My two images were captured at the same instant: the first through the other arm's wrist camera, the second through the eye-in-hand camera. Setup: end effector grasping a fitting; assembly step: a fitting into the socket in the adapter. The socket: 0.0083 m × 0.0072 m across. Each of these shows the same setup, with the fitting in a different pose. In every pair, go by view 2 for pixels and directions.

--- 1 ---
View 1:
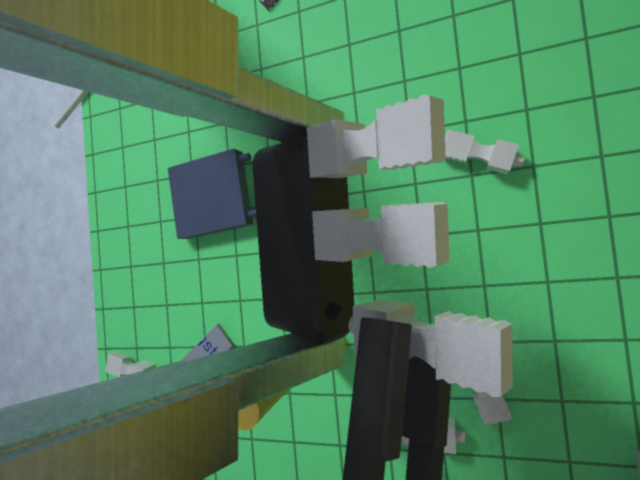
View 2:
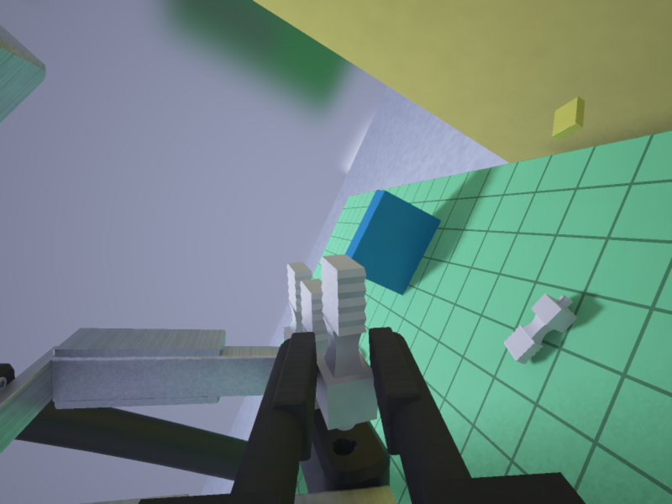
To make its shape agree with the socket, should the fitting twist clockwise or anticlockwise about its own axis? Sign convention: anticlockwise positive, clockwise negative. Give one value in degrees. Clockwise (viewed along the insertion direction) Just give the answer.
+2.1
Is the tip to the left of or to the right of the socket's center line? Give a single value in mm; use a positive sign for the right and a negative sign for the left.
+0.6
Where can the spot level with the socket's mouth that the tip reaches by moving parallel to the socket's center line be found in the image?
(345, 452)

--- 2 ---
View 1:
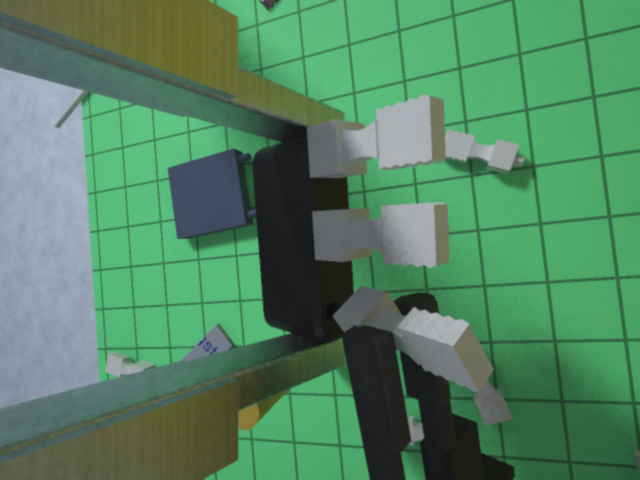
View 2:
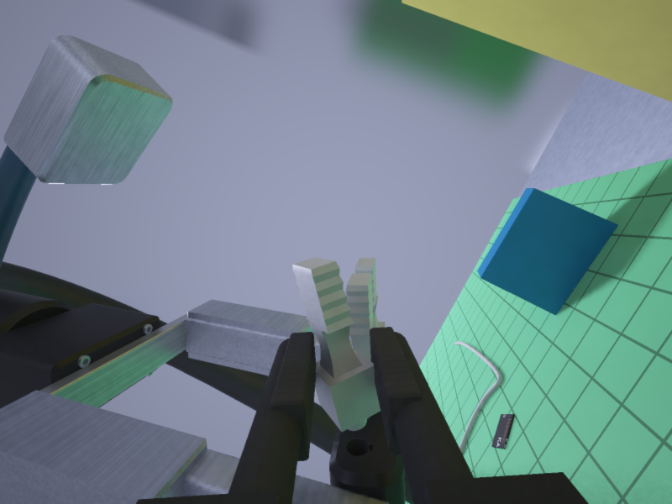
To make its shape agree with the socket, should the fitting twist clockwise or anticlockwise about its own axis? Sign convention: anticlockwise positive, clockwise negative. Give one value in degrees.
-33.7
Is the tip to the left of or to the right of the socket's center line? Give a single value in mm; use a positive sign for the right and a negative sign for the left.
-0.1
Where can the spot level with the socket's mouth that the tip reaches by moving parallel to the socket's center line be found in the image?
(357, 446)
